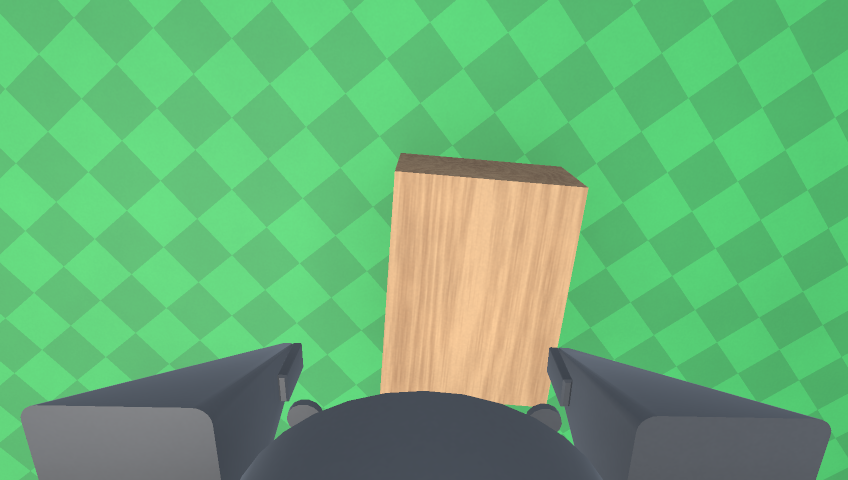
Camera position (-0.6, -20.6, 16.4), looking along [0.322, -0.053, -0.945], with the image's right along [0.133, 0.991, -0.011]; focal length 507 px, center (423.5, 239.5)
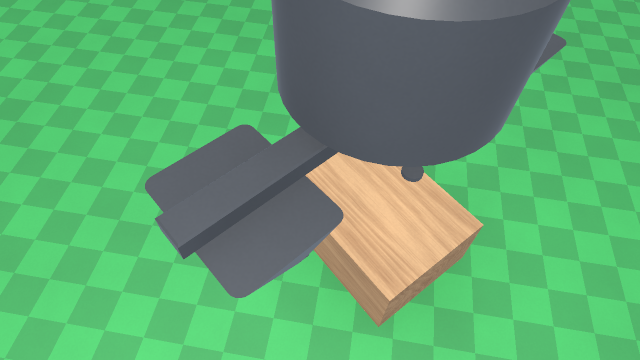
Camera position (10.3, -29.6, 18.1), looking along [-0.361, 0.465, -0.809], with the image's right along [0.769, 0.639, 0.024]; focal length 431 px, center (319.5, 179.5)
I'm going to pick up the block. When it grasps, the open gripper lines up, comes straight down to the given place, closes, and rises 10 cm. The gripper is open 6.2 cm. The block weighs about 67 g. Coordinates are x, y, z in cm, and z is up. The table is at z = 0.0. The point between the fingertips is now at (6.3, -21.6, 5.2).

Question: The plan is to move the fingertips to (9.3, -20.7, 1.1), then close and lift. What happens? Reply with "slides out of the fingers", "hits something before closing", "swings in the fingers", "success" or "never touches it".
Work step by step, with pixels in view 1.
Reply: Open fingertips: (376, 361) and (554, 364)
Their height above the table: 1.1 cm
Way in: clear.
The fingers overlap it by 1.9 cm from their tips.
Width at the pads: 5.2 cm
Once gripped, the pads press on it head-on.
Weight: about 67 g
Center of mass: (472, 278), 3.5 cm horizontally from the middle of where it's gripped
The pads can hold that.
Answer: success

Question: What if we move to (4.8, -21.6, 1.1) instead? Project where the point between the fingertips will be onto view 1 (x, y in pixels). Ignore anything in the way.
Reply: (419, 245)

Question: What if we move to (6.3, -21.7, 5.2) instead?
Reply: (421, 357)

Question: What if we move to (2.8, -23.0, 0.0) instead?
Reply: (372, 182)

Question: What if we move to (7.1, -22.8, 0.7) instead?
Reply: (394, 306)
